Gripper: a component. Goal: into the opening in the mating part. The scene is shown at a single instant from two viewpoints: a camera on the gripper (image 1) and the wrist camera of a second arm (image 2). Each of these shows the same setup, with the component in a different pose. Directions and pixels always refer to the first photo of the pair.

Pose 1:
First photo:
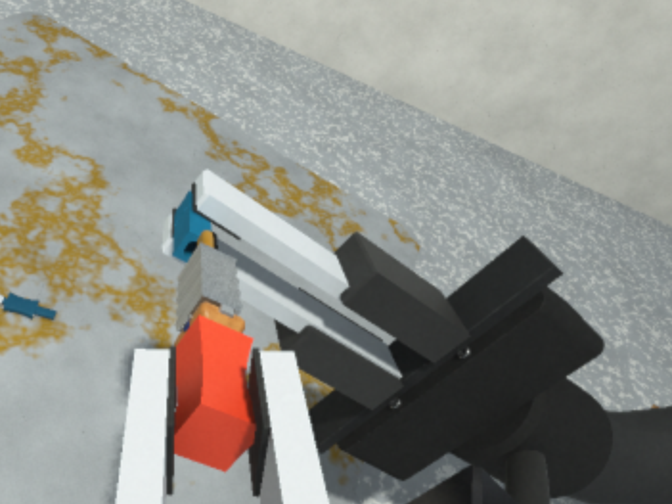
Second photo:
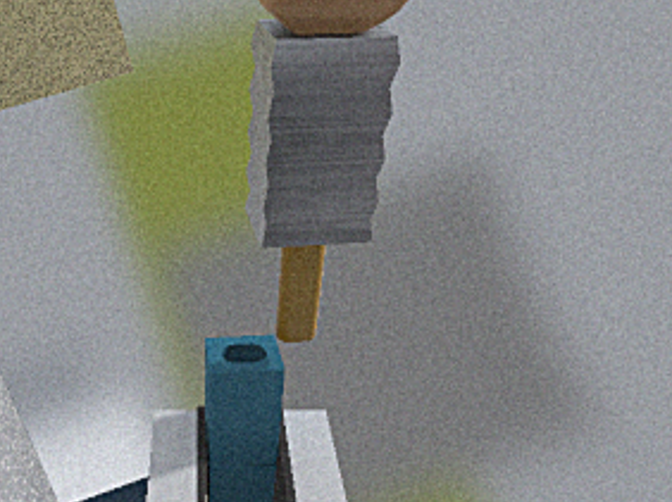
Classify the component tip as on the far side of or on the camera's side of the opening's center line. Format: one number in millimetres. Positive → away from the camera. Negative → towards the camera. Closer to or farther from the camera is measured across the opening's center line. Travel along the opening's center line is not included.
-5.7
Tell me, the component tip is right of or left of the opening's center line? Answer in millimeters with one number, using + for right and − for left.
+3.9
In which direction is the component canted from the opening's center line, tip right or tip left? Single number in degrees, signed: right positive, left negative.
0
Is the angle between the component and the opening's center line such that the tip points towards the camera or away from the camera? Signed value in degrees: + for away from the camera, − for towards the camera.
0

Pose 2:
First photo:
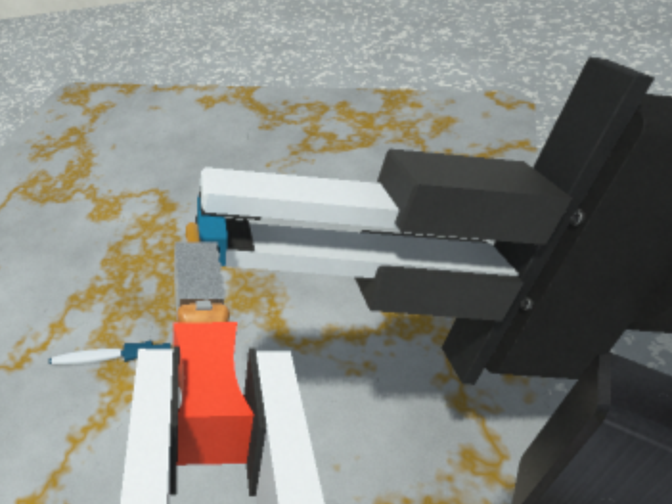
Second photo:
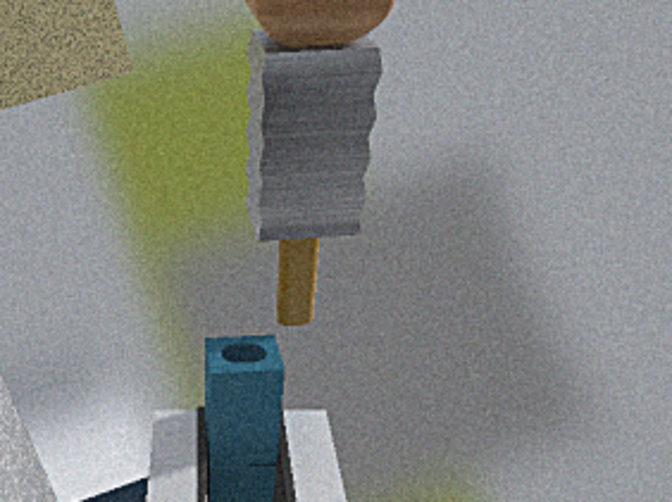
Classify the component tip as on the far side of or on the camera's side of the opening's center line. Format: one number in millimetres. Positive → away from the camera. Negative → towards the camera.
-8.8
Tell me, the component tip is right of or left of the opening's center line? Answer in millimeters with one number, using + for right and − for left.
-5.8
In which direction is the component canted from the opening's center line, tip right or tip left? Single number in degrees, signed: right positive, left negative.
-2
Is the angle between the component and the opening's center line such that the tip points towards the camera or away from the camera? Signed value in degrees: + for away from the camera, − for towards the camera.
-2

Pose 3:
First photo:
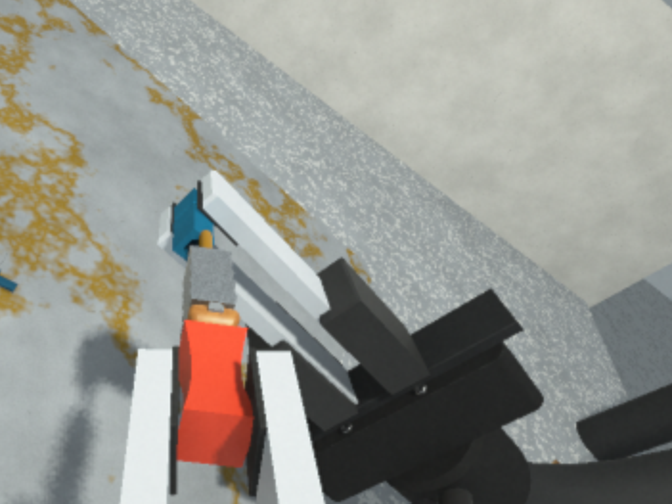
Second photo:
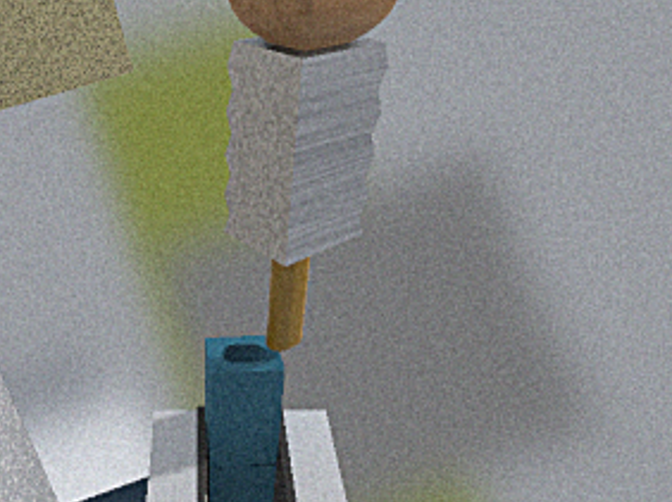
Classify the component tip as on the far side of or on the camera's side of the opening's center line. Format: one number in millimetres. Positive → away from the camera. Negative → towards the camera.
-4.1
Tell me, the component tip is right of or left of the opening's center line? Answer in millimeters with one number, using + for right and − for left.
+3.7
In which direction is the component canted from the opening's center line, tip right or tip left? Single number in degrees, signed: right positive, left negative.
0
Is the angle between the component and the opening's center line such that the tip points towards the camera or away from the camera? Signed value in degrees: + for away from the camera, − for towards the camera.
0

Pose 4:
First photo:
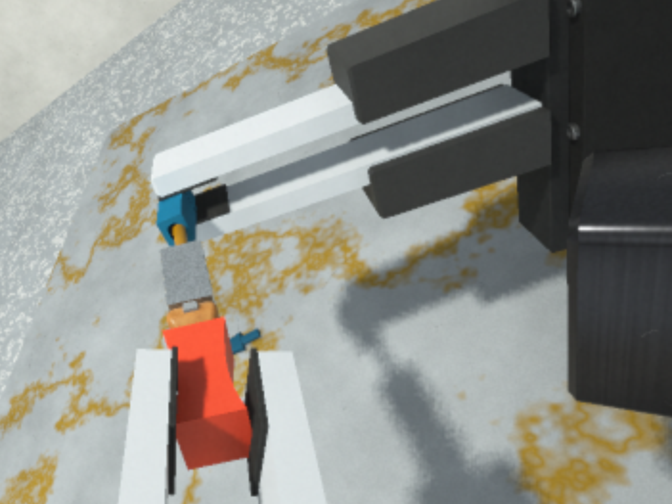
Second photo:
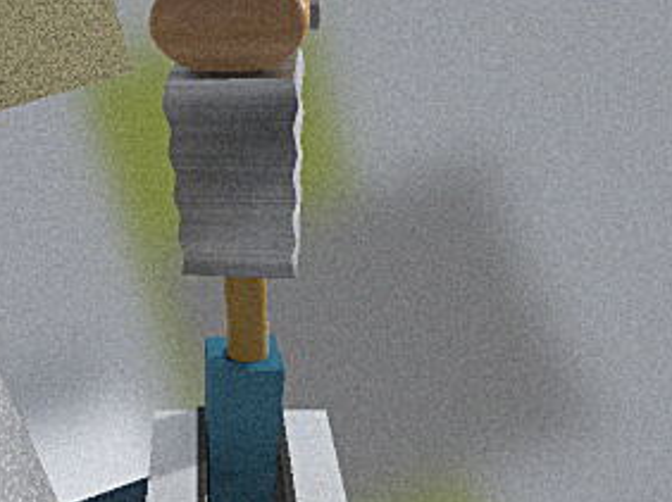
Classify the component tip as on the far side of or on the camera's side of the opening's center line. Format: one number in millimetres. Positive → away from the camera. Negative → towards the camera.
-0.9
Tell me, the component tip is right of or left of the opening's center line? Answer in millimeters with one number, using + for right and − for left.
+0.9
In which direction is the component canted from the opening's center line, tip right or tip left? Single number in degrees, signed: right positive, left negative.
-6
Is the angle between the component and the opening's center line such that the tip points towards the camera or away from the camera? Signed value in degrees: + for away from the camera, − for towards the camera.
-2

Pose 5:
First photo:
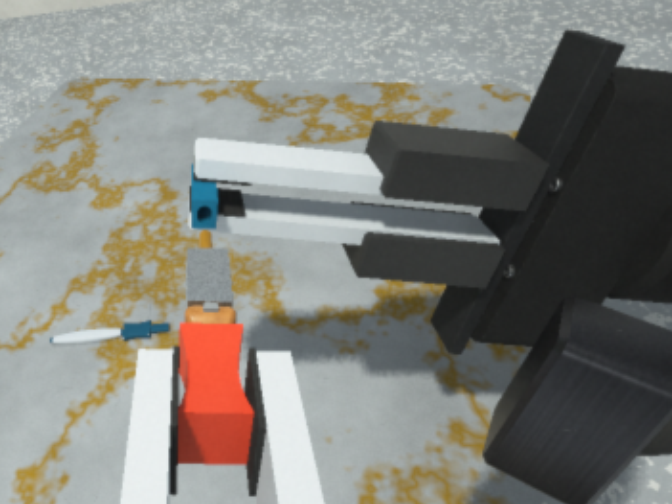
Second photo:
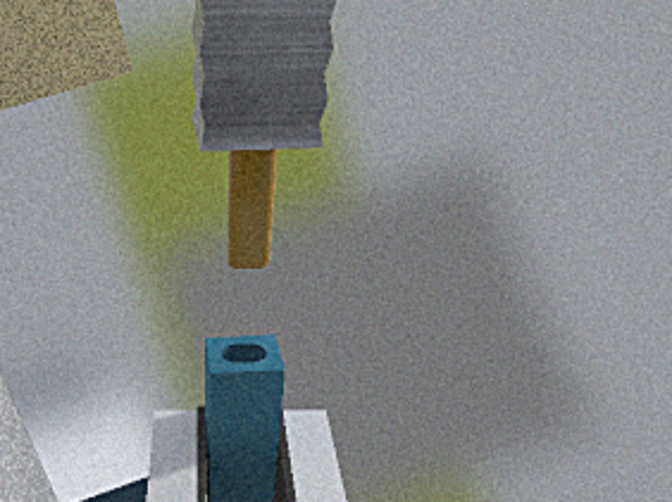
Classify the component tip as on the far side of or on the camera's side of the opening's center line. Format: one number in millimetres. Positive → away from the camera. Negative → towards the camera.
0.0
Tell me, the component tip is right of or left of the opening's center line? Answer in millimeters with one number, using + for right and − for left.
0.0
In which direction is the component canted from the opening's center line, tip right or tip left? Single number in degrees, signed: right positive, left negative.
0
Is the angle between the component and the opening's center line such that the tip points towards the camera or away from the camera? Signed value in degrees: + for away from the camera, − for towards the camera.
0
